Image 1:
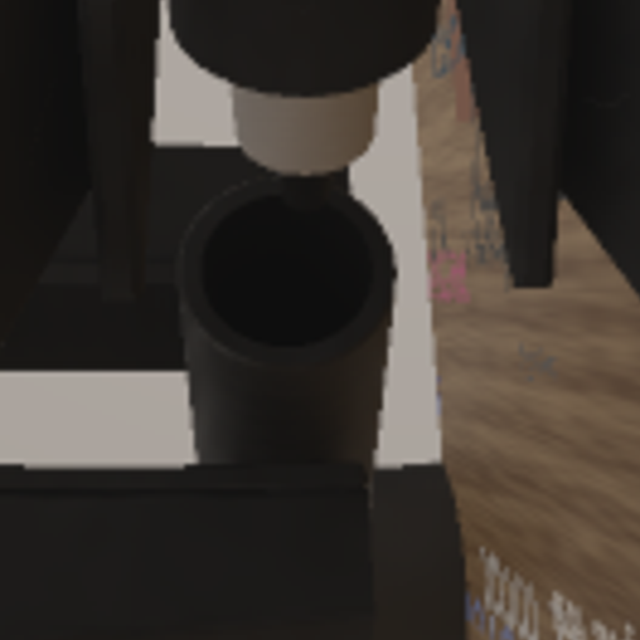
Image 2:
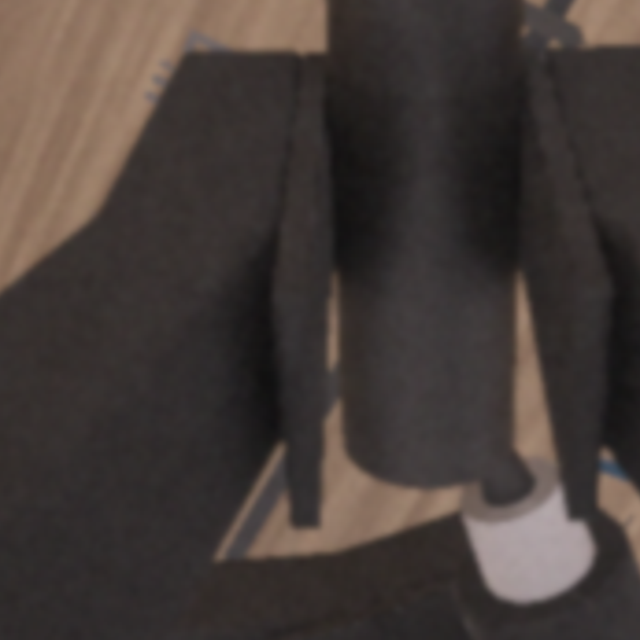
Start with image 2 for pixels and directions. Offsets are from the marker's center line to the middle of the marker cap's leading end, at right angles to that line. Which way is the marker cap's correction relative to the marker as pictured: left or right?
Right

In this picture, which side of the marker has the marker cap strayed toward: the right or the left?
It has strayed toward the left.

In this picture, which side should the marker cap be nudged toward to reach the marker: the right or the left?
It should be nudged toward the right.

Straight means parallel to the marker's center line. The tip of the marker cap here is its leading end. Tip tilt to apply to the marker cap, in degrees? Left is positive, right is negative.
-18.0°

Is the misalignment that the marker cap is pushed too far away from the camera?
No

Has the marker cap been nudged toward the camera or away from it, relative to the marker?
Toward it

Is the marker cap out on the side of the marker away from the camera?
No
